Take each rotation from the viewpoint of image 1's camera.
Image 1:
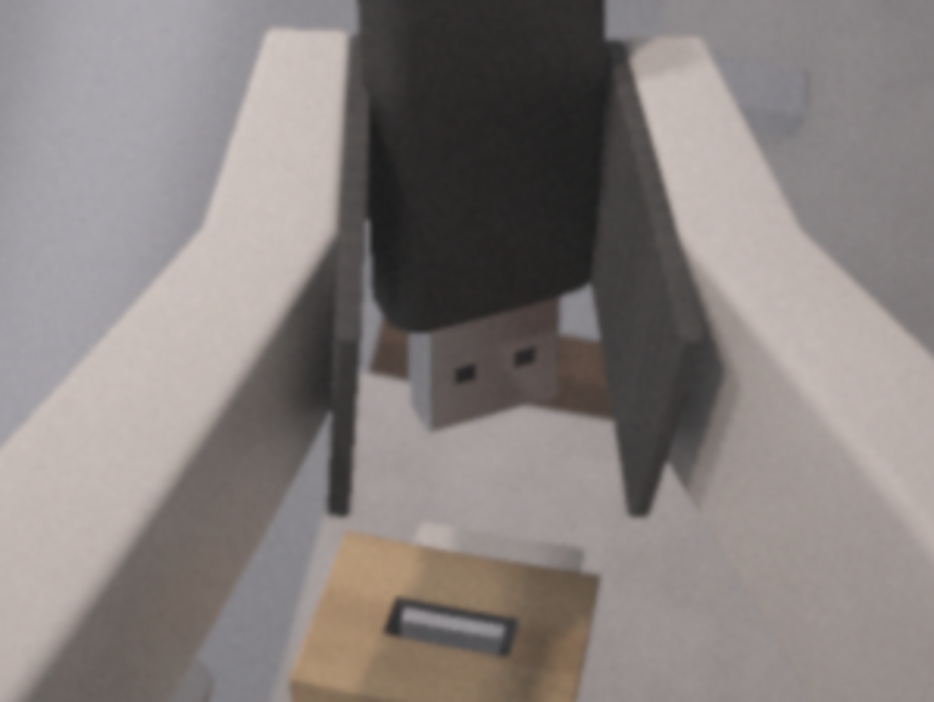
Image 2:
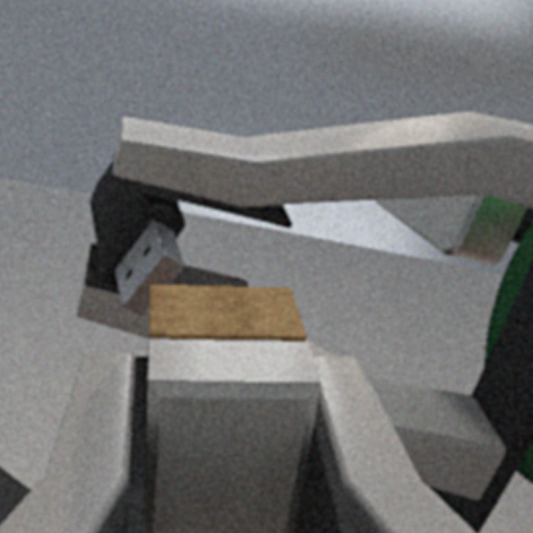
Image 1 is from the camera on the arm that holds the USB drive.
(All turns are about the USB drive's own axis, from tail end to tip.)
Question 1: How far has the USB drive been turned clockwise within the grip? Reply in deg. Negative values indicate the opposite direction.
-20.2

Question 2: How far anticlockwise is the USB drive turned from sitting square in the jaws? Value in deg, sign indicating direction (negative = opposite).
20.2
